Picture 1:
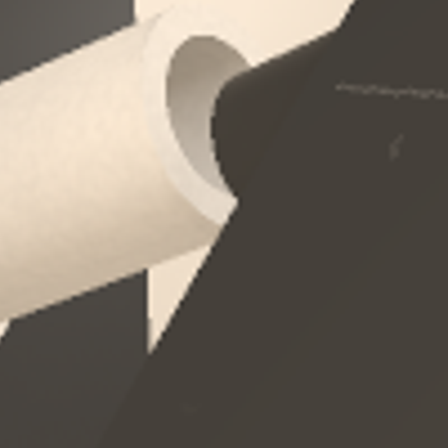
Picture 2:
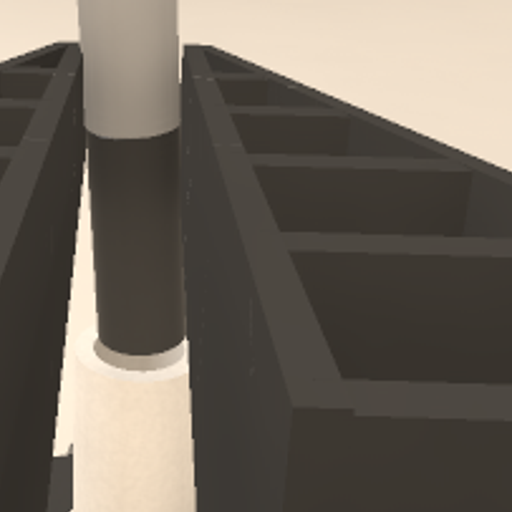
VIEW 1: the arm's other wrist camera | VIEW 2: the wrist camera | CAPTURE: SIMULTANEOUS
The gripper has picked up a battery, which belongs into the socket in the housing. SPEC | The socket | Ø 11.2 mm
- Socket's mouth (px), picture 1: [221, 113]
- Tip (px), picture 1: [264, 150]
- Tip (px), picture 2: [142, 334]
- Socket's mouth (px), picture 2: [139, 347]
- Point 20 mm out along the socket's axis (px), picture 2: [144, 194]
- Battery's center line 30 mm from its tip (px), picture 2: [131, 89]
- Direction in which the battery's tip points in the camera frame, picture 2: [0.05, 0.95, 0.32]
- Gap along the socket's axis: 4.0 mm
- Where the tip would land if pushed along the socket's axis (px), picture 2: [141, 365]
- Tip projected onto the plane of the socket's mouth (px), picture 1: [216, 168]
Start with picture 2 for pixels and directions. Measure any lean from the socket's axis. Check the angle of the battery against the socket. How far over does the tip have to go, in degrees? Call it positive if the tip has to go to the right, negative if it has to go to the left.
-4°
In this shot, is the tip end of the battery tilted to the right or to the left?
It's tilted to the right.
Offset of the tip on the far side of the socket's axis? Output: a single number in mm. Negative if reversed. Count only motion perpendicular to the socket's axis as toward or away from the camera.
-4.2
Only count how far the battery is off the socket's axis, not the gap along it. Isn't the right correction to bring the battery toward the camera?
No
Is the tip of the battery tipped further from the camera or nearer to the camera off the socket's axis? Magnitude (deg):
Further, 2°
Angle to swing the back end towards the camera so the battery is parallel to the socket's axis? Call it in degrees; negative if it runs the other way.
-2
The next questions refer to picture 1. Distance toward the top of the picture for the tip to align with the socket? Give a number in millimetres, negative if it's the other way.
3.3
